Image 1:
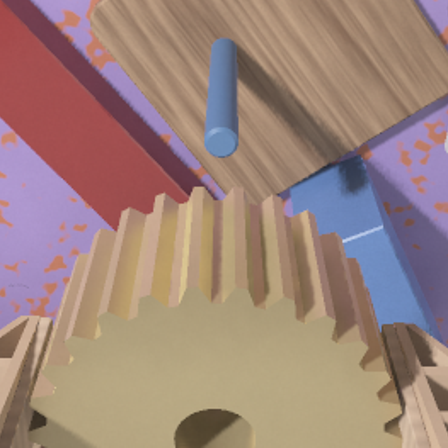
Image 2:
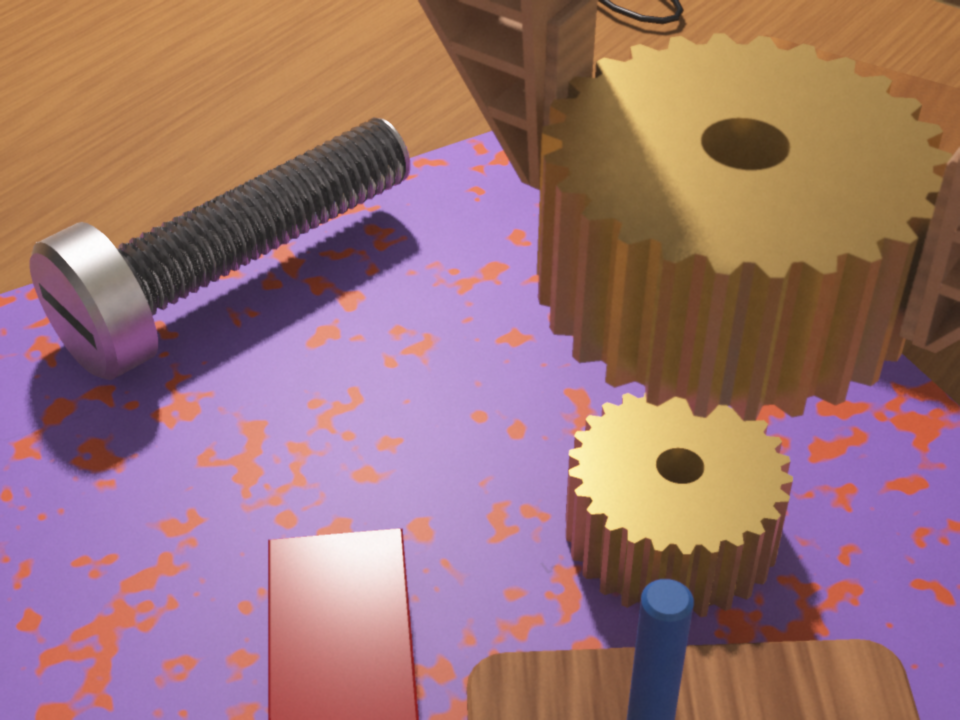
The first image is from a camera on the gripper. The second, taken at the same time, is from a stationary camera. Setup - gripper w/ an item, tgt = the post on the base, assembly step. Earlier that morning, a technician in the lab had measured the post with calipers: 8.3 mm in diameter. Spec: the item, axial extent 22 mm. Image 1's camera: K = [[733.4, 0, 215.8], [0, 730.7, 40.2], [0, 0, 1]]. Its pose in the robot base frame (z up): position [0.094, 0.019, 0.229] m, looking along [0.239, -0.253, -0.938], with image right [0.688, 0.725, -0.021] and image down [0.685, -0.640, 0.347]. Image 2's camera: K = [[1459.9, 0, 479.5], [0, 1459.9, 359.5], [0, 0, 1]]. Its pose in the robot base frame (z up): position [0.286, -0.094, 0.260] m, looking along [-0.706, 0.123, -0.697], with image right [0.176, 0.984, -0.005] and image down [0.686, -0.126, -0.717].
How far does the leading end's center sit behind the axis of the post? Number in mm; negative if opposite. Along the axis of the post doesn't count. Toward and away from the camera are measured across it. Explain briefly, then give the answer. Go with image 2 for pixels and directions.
Image 2: leading end at (722, 285), post at (667, 597)
Image 1: leading end at (216, 318), post at (221, 144)
Let g be the gap along the axis, d the offset away from image 2's camera, and s the offset to the right in image 2
s ≈ 1.4 mm
In image 2 it looks 40.7 mm out along the axis: 0.6 g + 0.8 d = 40.7
In image 1 it looks 27.4 mm out along the axis: 0.48 g - 0.81 d - 0.34 s = 27.4
Solving: g = 63.5 mm, d = 3.2 mm
Final answer: 3.2
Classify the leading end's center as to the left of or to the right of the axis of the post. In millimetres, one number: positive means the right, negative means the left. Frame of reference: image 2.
1.4
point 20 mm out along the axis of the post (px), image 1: (219, 188)
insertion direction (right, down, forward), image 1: [0.02, -0.35, 0.94]
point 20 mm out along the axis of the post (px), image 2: (679, 516)
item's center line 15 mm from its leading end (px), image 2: (737, 193)
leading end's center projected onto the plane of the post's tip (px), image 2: (678, 584)
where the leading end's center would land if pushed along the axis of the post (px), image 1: (222, 132)
